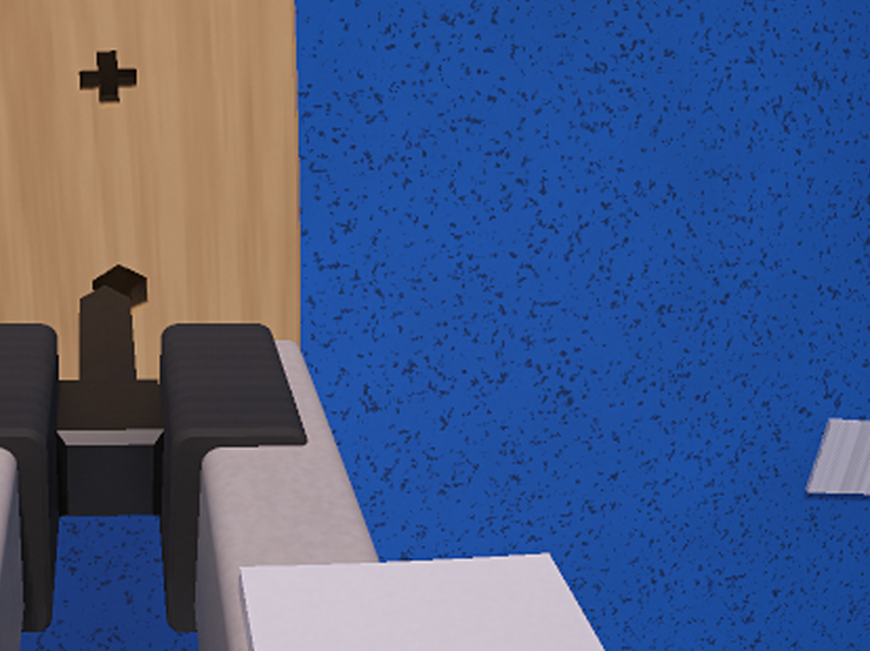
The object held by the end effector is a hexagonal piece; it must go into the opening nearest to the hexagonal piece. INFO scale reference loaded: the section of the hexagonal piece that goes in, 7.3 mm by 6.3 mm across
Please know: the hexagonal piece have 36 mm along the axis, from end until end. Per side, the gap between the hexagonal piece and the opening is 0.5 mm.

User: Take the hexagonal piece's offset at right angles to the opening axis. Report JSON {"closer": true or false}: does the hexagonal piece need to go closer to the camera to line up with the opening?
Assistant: {"closer": false}

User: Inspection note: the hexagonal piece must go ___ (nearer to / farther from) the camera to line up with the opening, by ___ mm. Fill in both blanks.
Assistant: Farther from, 1.4 mm

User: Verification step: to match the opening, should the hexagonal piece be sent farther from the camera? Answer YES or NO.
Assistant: YES

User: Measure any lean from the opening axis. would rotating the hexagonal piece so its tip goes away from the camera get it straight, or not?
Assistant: yes

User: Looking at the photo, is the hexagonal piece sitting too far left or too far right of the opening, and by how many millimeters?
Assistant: Too far left, 2.0 mm

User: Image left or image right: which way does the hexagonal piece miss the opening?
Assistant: Image left

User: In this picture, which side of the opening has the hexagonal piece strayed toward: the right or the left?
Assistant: It has strayed toward the left.
